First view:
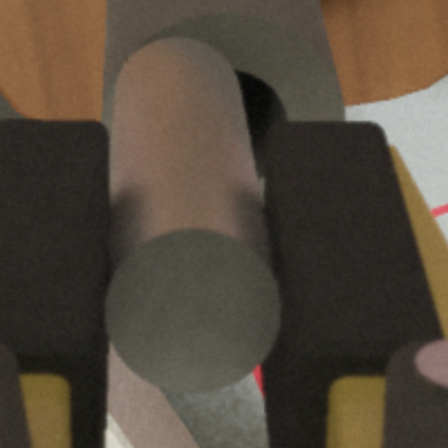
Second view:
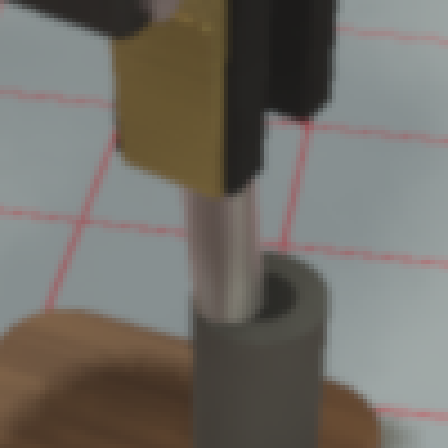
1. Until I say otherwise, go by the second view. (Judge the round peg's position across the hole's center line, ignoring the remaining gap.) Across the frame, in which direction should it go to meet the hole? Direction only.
right

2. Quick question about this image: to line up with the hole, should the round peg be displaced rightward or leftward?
It should be displaced rightward.

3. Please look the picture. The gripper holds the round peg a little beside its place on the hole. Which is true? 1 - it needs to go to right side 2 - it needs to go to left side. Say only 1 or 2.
1

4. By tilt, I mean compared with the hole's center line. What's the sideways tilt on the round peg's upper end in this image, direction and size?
Left, 5°

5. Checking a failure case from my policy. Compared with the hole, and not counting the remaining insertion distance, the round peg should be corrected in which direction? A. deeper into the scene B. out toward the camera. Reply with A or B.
A

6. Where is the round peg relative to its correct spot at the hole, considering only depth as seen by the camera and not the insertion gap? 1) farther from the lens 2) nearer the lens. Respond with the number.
2

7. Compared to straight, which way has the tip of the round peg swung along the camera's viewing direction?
Toward the camera

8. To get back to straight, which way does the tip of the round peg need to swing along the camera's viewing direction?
Away from the camera
